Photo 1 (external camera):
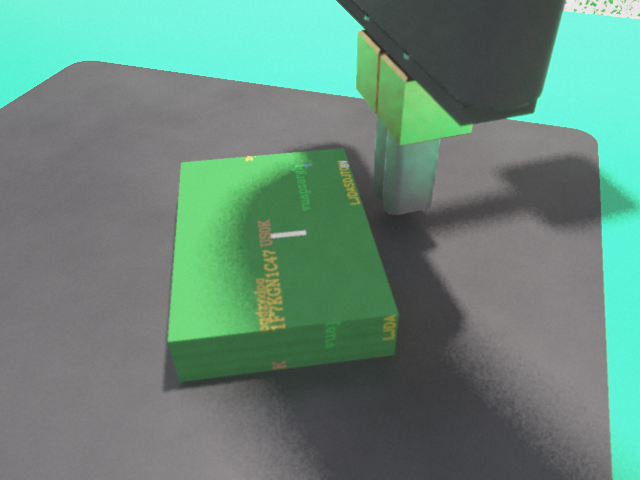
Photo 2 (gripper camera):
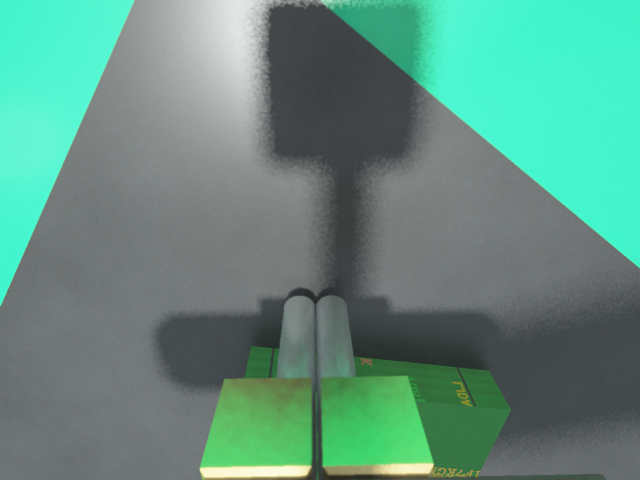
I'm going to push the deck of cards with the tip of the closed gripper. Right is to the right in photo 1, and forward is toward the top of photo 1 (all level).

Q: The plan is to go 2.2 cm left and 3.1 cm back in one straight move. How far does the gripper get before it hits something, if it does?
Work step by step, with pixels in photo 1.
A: Path of the gripper's tip: (401, 198) to (349, 251)
Height above the table: 0.6 cm to 0.6 cm
After 1.5 cm, a finger hits the deck of cards at (355, 187).
Answer: About 1.5 cm
